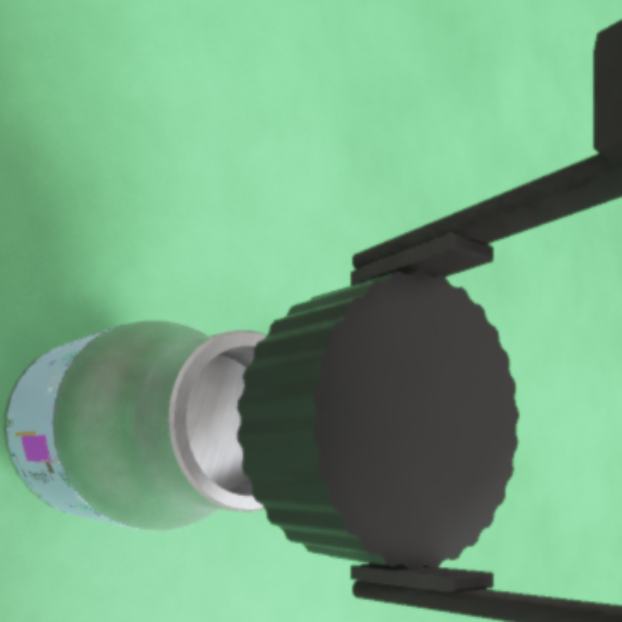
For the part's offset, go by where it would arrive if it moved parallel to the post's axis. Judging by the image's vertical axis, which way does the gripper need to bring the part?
Up
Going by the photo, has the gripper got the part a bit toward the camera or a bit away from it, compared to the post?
A bit toward the camera, 6.2 mm.
